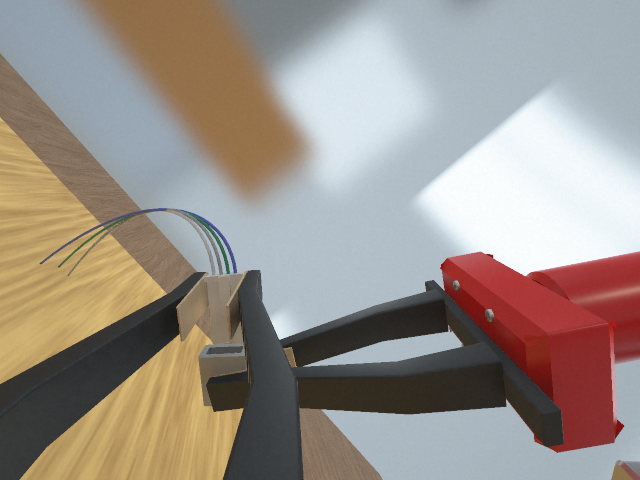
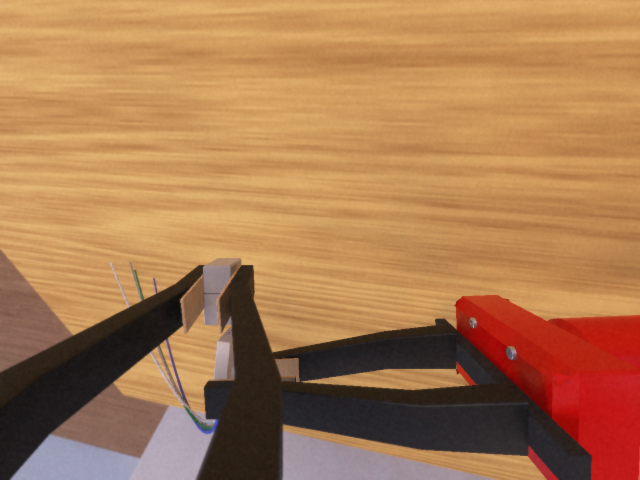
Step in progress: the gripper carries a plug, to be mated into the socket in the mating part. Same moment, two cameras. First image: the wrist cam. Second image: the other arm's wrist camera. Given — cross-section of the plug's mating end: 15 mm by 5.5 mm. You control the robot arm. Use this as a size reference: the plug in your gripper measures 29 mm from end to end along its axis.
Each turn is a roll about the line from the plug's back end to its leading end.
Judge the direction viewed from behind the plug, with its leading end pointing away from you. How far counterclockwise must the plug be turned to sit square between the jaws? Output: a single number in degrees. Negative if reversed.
-5
